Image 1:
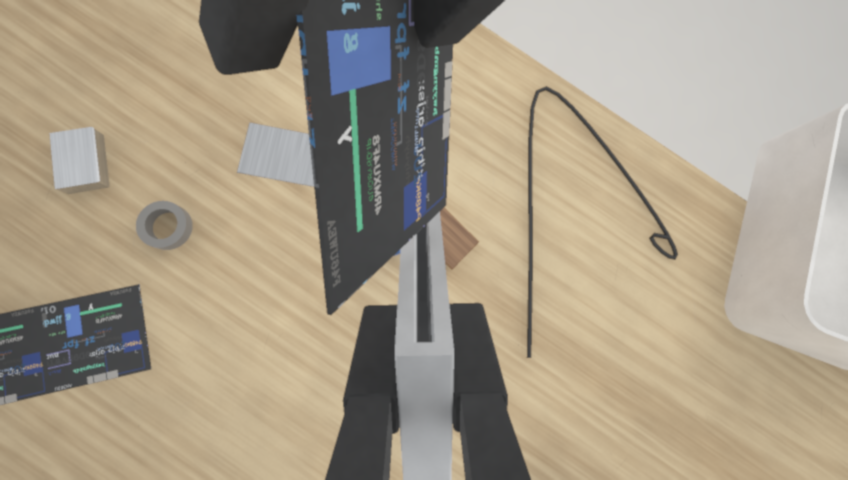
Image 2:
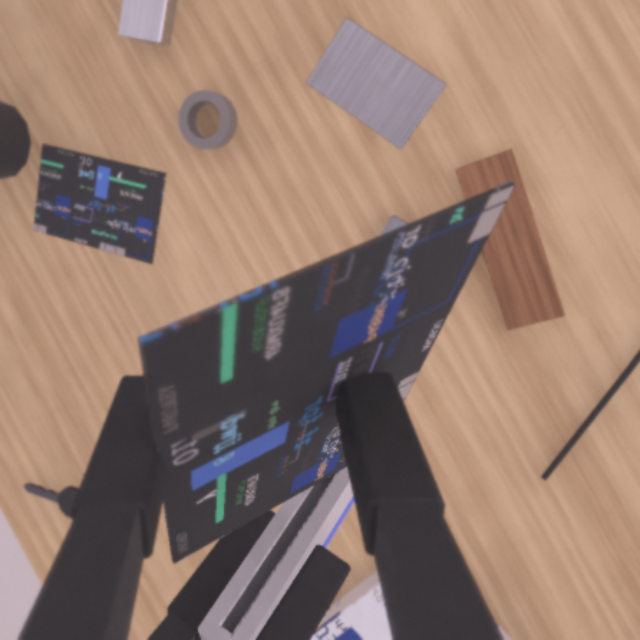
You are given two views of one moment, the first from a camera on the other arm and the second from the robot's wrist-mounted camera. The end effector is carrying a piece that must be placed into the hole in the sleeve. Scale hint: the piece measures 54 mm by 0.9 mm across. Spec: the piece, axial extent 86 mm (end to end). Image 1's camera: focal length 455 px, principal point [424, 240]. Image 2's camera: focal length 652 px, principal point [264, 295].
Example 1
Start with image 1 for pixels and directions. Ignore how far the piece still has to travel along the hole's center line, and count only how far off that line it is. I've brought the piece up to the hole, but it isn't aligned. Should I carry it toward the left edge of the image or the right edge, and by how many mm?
The right edge, 5.0 mm
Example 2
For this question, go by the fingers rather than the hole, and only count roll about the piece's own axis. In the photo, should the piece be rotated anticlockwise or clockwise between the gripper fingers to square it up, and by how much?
It should be rotated 29.5° clockwise between the fingers.
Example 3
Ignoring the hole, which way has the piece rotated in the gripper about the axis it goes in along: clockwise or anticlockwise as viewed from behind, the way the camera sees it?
anticlockwise
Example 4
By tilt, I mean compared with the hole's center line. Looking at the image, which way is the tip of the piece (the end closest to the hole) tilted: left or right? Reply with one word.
left
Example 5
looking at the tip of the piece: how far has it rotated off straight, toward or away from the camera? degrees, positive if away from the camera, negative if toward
-2.2°
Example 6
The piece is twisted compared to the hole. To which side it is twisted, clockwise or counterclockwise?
Clockwise
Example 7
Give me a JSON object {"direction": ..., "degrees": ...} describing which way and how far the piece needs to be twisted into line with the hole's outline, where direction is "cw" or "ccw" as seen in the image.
{"direction": "ccw", "degrees": 25.1}
